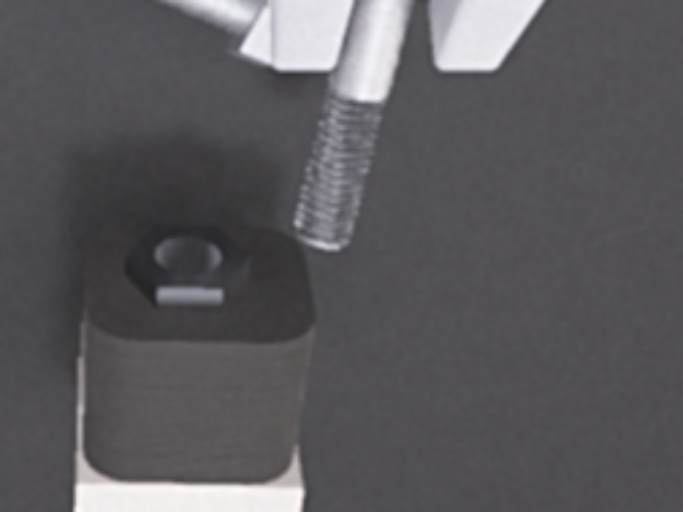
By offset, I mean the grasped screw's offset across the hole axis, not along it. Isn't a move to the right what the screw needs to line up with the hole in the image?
No
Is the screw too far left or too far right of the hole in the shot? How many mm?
Right, 18 mm
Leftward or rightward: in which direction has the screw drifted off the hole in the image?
Rightward
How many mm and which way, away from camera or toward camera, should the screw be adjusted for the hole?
3 mm away from the camera.
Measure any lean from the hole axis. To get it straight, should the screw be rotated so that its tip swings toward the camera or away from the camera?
Away from the camera
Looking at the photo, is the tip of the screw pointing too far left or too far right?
It's pointing too far left.
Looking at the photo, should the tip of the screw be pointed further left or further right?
It should be pointed further right.
